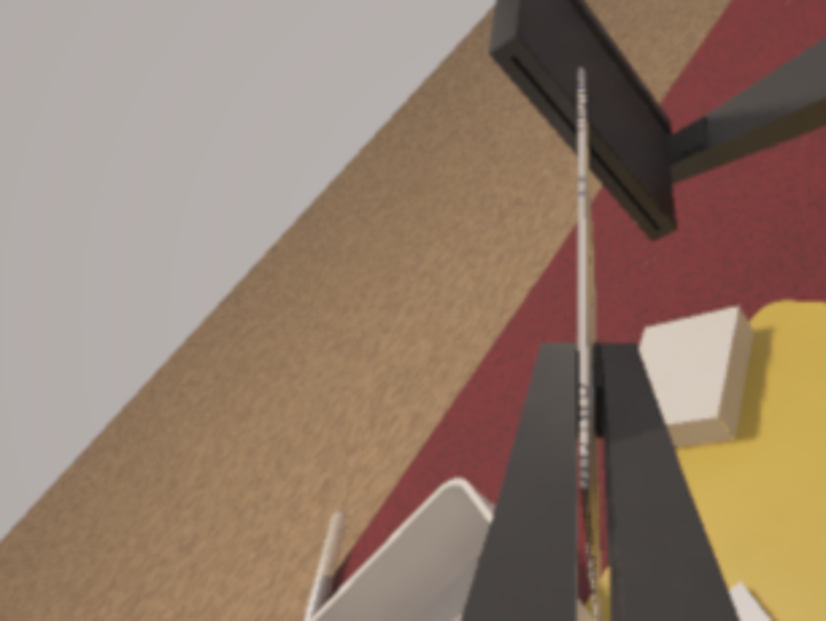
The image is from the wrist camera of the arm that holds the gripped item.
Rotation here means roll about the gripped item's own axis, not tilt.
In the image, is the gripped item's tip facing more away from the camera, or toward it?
Away

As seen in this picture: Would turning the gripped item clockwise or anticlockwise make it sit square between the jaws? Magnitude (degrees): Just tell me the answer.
Clockwise, 2.9°

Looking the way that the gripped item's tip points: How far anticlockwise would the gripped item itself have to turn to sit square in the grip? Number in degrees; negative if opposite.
-2.9
